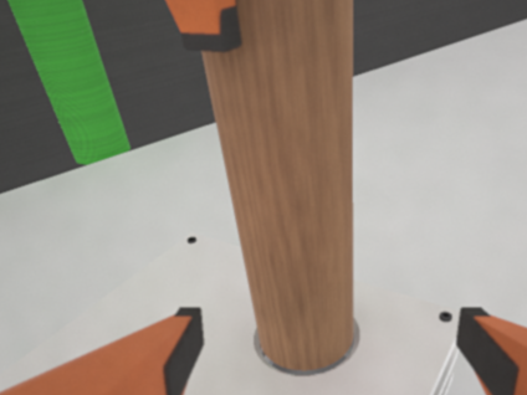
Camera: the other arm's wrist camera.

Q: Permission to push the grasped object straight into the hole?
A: Yes. It's lined up and straight, so slide it straight in.
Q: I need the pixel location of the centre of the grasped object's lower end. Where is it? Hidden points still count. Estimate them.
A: (306, 333)
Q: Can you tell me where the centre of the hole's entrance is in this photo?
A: (306, 334)
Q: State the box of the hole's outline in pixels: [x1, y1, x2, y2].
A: [258, 302, 354, 371]
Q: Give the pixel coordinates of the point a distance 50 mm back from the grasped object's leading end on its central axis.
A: (293, 201)
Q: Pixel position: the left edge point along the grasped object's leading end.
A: (259, 338)
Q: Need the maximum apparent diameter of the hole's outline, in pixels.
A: 96 px
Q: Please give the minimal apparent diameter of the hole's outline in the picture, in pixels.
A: 69 px
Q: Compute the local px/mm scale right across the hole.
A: 3.0
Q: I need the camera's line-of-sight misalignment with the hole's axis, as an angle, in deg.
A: 45°
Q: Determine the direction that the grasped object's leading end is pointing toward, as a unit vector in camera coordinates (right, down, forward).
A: [0.08, 0.77, 0.64]
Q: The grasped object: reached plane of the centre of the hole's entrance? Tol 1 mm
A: yes
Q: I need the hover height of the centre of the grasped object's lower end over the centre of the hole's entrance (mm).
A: 0.3 mm
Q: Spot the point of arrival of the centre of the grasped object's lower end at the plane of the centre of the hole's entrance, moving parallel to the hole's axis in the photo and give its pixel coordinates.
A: (306, 334)
